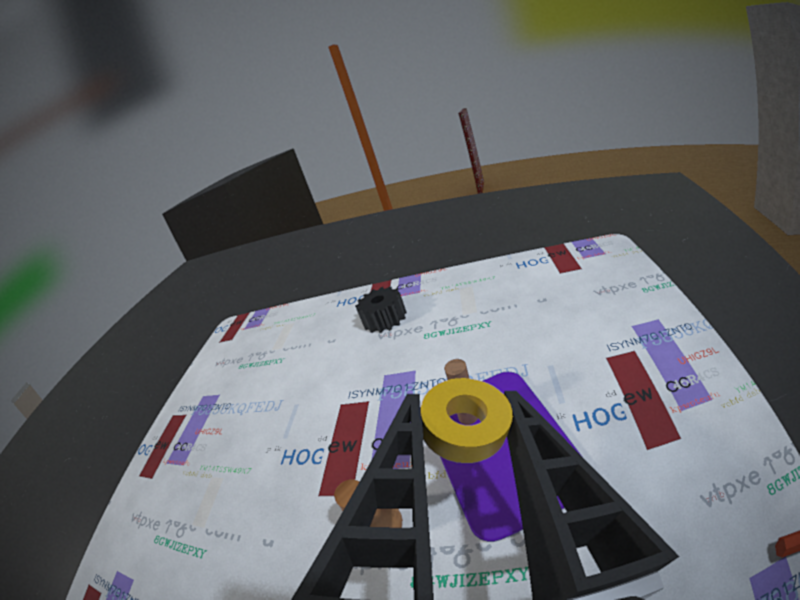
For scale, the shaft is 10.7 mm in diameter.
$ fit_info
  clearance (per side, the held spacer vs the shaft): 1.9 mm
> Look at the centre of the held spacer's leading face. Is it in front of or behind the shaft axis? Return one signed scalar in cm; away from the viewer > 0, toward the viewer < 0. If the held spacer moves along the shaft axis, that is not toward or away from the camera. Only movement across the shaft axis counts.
-4.30

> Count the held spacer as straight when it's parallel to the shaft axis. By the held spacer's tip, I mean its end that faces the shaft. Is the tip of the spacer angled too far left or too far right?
Too far left

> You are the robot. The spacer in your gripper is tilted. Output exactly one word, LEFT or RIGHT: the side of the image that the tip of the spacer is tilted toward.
LEFT
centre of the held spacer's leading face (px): (463, 427)
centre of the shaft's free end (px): (455, 366)
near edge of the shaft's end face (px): (457, 374)
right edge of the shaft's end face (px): (466, 363)
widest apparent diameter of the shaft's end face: 23 px
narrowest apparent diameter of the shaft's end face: 16 px
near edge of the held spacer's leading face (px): (472, 463)
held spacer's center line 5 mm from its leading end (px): (465, 418)
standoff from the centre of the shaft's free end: 1.00 cm
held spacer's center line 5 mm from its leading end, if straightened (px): (461, 419)
